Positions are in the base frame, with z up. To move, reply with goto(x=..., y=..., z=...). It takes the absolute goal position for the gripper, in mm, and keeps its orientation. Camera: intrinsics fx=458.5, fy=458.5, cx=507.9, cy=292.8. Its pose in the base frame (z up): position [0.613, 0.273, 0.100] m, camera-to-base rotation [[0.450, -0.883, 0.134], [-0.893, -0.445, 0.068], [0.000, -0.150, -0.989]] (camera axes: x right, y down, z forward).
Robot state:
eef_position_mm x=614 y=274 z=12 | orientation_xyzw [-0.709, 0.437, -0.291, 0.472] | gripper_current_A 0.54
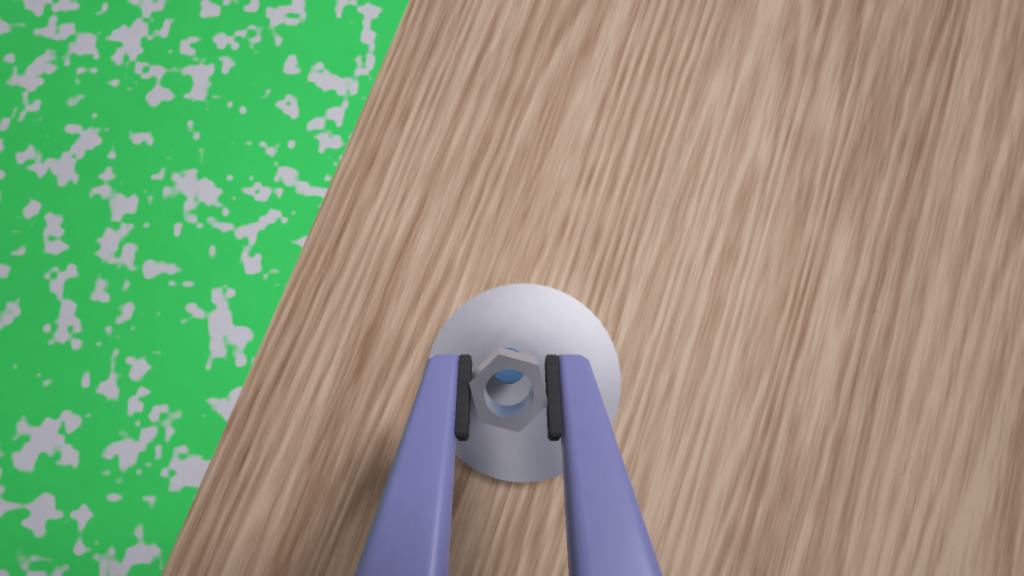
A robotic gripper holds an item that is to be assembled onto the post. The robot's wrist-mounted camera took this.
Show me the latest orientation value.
[-0.709, 0.437, -0.291, 0.472]

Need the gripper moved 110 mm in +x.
goto(x=724, y=274, z=12)

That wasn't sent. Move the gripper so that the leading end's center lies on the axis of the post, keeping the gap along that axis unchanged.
goto(x=617, y=275, z=12)
